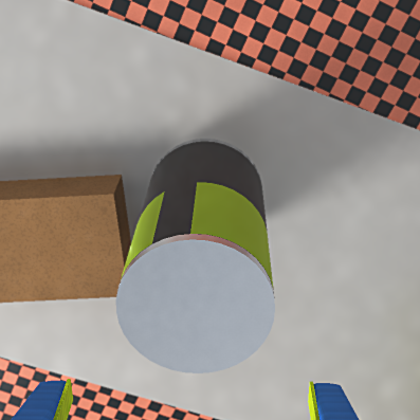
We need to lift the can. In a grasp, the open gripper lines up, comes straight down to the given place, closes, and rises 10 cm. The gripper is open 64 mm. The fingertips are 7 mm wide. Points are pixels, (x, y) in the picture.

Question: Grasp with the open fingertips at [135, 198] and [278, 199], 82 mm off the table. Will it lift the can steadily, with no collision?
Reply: No
